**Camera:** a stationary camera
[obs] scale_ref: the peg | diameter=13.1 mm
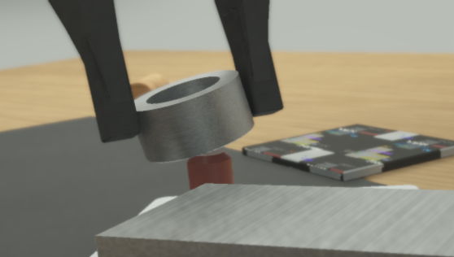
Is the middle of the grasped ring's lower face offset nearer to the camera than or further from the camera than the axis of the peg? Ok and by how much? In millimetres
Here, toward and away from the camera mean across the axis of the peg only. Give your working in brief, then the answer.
Lower end at (200, 140), peg at (208, 152)
Gap along the axis ≈ 3.7 mm
Pushed straight on, it lands at (202, 152)
Its miss has a component of 0.7 px further from the camera
Scale that way ≈ 0.66 px/mm
Offset = 0.7 / 0.66 = 1.1 mm
=> Further, 1.1 mm
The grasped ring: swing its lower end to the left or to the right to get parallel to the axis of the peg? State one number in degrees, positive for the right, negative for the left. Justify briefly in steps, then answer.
Lower end at (200, 140)
10 mm back along its center line: (189, 108)
If it were straight, that would be at (196, 106)
The difference has a component of 7.3 px to the left
At about 3.51 px/mm, that's 7.3 / 3.51 = 2.1 mm
Its top leans asin(2.1 / 10) = 12° that way, so its lower end points to the right
=> -12
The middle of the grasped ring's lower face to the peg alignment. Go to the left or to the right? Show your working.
Lower end at (200, 140), peg at (208, 152)
Gap along the axis ≈ 3.7 mm
Pushed straight on, it lands at (202, 152)
Its miss has a component of 6.2 px to the left
Scale that way ≈ 3.46 px/mm
Offset = 6.2 / 3.46 = 1.8 mm
=> Right
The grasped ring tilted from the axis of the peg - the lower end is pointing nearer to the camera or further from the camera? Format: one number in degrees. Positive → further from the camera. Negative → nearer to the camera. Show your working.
If it were straight, the grasped ring would be seen about 80° from end-on
It's seen about 76° from end-on
Its top leans 80 - 76 = 4° nearer to the camera, so its lower end points further from the camera
=> 4
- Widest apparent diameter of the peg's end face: 31 px
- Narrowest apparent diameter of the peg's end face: 6 px
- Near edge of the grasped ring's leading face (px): (202, 154)
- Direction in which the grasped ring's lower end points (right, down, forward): [0.27, 0.90, 0.33]
